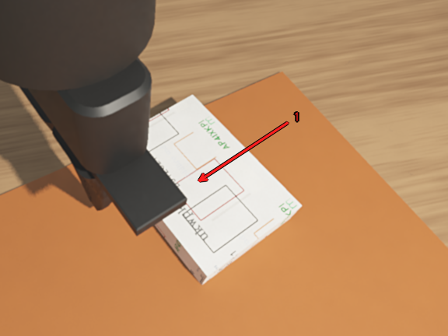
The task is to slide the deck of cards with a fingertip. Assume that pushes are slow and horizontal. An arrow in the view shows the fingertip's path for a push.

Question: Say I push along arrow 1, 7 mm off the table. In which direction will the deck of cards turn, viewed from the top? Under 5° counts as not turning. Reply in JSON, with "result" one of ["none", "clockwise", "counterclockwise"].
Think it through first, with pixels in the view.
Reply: The push goes from (287, 122) to (199, 180).
In the view, it goes mostly left.
The center of mass is at (196, 182).
The push's line passes through the center of mass.
Pushing left, through the center of mass, slides it with almost no turn.
Answer: {"result": "none"}
